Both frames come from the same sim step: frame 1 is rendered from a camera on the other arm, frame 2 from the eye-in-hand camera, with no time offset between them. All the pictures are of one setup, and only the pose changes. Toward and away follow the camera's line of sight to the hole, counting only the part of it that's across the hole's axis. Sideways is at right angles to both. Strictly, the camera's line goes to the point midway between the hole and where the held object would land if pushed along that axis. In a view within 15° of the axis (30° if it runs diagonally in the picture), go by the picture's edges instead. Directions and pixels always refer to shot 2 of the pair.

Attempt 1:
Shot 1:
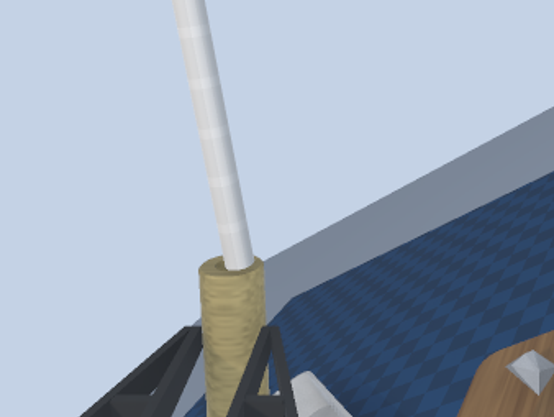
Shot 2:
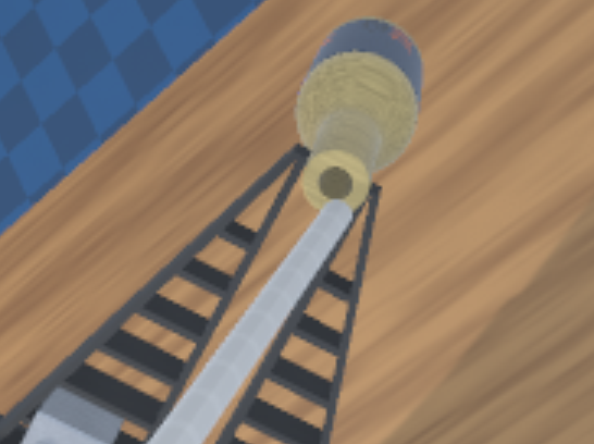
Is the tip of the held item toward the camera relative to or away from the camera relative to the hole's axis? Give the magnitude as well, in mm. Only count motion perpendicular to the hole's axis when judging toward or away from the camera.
5 mm away
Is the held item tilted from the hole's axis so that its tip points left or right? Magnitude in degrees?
7° right

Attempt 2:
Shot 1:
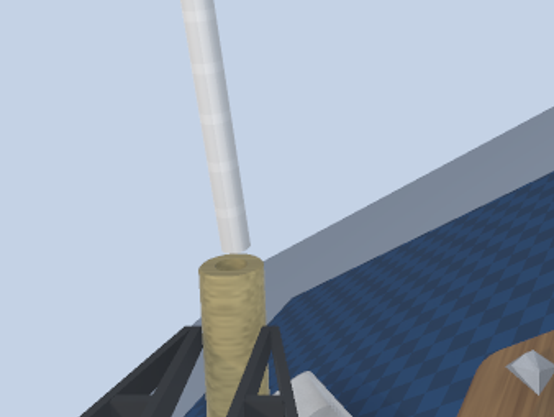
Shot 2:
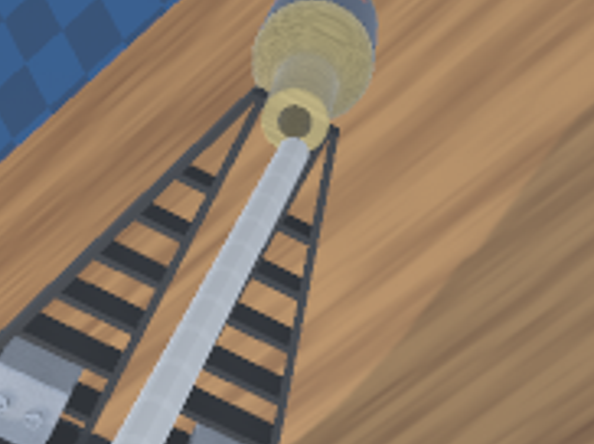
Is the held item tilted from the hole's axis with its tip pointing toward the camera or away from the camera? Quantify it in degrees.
7° toward
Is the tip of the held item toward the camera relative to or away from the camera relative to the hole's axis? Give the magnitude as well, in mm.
4 mm away
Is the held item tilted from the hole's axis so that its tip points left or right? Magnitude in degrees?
5° right

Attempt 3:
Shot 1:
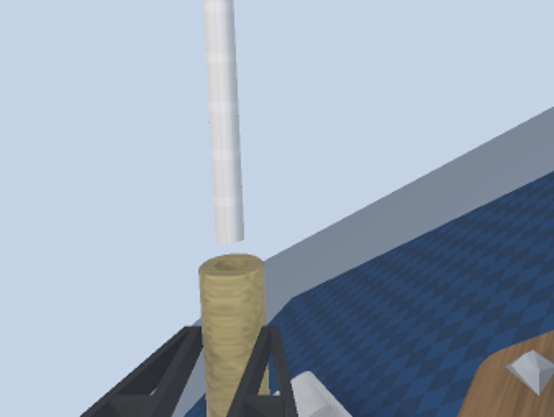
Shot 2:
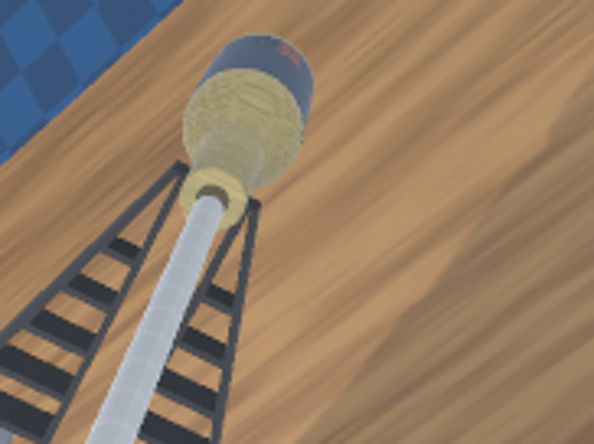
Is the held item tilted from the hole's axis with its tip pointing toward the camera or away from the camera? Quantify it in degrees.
0°
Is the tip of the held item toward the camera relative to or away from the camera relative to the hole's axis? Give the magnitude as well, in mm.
0 mm
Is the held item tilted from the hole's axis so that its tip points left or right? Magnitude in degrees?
0°

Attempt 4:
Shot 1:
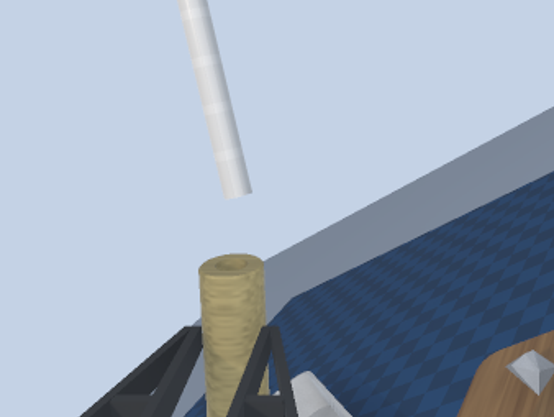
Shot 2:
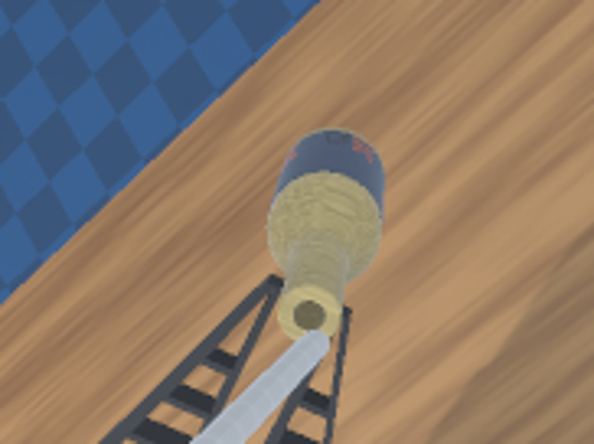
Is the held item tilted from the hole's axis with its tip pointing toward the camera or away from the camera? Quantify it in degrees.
10° away
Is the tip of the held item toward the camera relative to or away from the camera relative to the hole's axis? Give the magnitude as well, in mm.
0 mm
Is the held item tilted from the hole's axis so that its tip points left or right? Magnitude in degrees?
10° right

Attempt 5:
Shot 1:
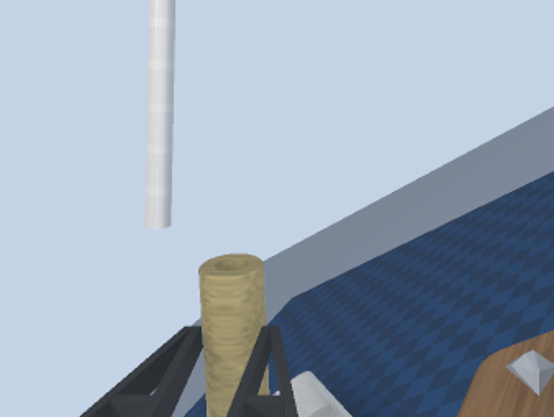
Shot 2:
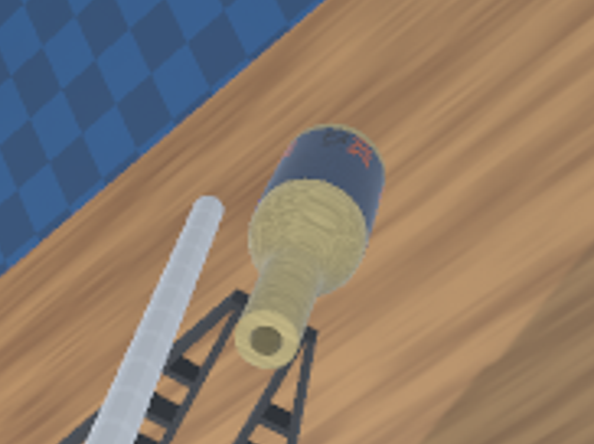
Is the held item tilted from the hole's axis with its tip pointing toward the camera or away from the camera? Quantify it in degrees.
5° away
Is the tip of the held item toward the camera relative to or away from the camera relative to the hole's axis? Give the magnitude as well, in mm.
21 mm toward
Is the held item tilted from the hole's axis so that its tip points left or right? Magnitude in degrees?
3° left
